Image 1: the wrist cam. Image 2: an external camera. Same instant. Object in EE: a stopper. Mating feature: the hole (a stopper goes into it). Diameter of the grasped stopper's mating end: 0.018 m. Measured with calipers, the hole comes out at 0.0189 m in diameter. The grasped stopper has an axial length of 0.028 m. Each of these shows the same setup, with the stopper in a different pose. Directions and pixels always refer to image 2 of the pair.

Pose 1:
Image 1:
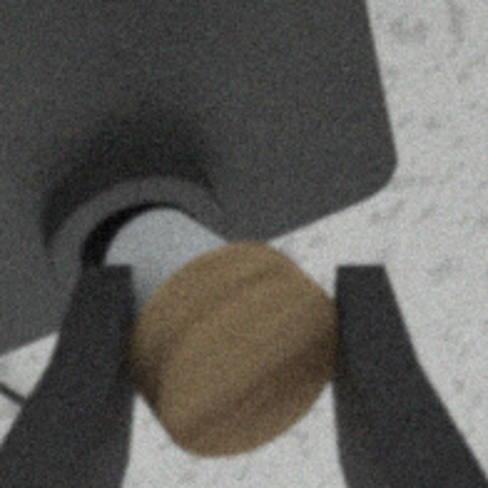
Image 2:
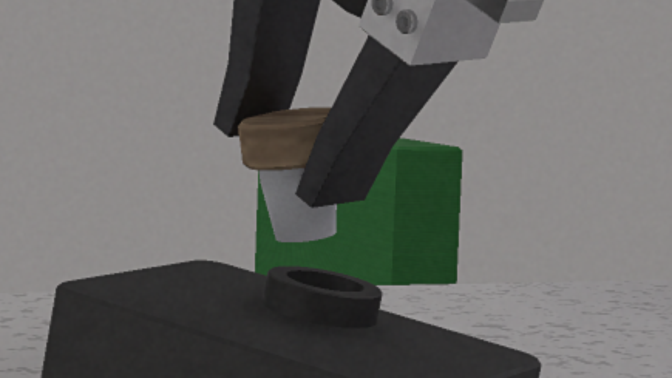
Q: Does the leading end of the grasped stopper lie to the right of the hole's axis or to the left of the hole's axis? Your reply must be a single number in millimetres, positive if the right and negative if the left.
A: -7

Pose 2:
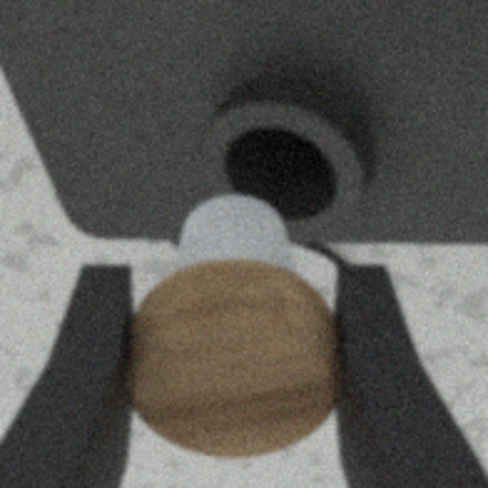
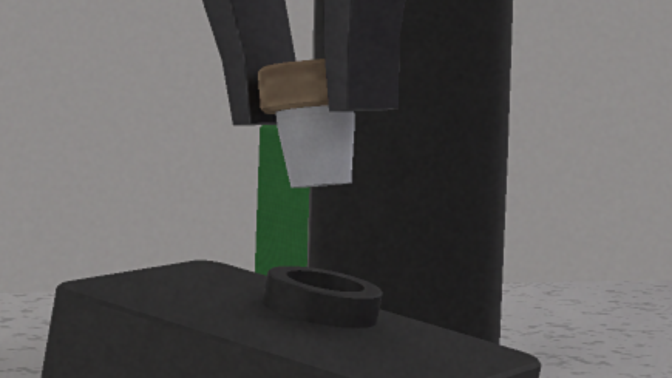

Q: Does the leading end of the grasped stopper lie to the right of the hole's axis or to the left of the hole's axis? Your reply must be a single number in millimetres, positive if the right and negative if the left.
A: -5

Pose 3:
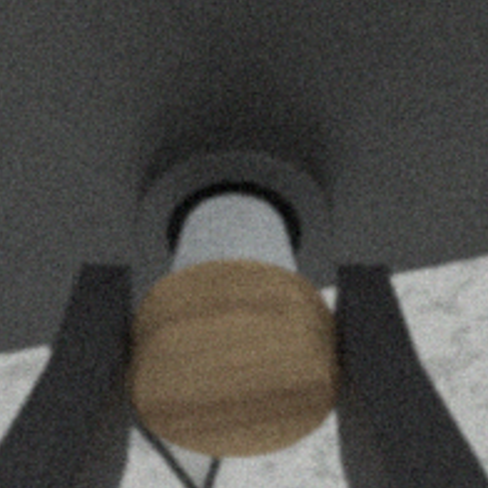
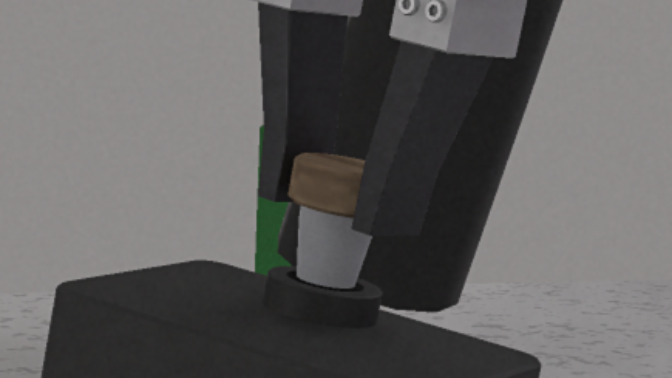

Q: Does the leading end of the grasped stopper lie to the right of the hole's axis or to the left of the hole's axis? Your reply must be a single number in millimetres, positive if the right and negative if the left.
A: 0

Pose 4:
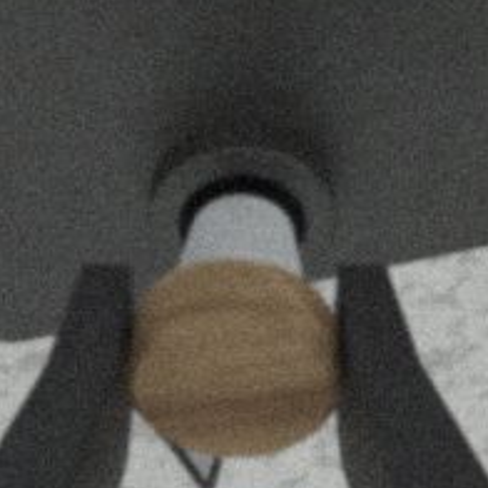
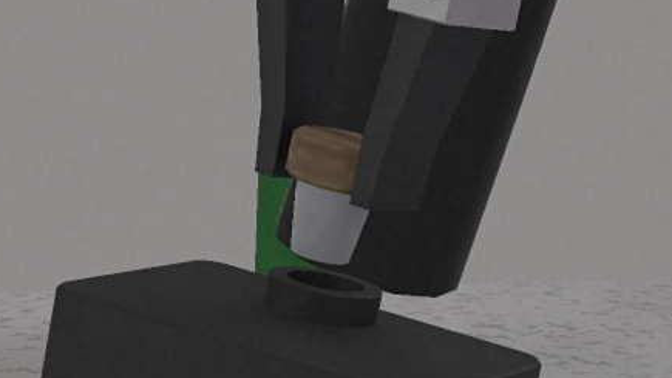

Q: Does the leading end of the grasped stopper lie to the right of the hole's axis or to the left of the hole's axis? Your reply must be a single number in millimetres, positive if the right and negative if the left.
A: -2
